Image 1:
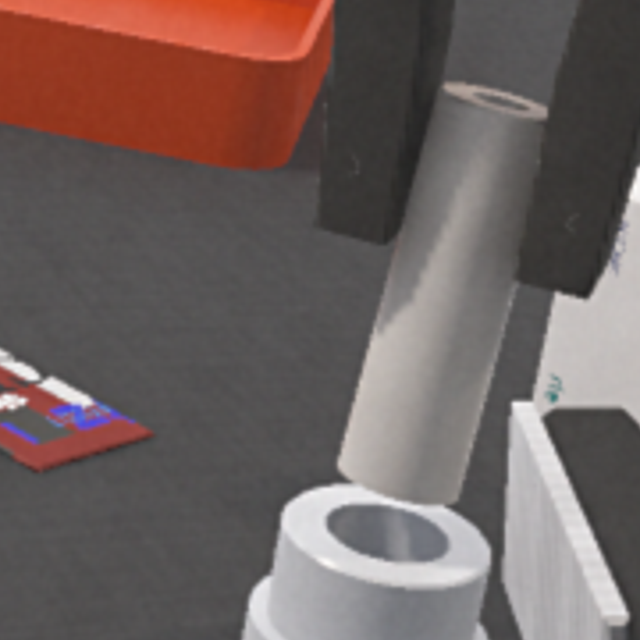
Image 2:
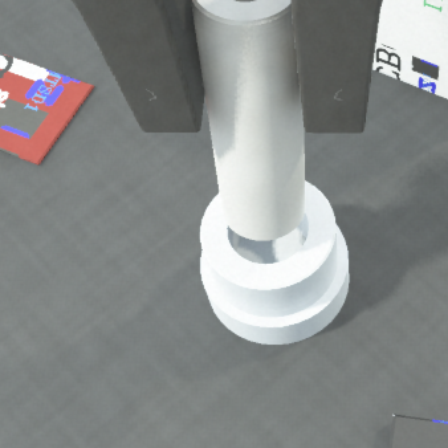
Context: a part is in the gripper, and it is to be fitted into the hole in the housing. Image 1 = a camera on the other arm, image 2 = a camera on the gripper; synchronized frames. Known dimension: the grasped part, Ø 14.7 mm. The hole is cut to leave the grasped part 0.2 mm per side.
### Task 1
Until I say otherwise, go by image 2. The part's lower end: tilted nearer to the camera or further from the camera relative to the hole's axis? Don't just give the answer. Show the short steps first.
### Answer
If it were straight, the part would be seen about 34° from end-on
It's seen about 38° from end-on
Its back end leans 38 - 34 = 4° further from the camera, so its lower end points nearer to the camera
Answer: nearer
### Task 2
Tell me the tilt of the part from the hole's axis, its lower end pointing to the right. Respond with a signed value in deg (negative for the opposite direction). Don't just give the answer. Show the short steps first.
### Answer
Lower end at [263, 207]
30 mm back along its center line: [253, 80]
If it were straight, that would be at [241, 94]
The difference has a component of 14.6 px to the right
At about 6.83 px/mm, that's 14.6 / 6.83 = 2.1 mm
Its back end leans asin(2.1 / 30) = 4° that way, so its lower end points to the left
Answer: -4
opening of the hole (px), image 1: [387, 532]
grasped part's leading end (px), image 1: [398, 479]
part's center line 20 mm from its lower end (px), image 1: [441, 319]
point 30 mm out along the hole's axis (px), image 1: [434, 295]
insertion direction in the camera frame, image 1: [-0.17, 0.97, 0.20]
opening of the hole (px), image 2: [267, 228]
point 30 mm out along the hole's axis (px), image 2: [247, 125]
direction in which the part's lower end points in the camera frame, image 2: [-0.02, 0.51, 0.86]
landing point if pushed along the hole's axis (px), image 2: [267, 227]
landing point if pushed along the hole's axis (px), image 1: [387, 531]
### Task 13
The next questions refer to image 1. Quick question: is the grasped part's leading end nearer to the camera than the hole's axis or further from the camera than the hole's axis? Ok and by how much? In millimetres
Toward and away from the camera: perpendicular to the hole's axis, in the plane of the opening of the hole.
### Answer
0.2 mm further
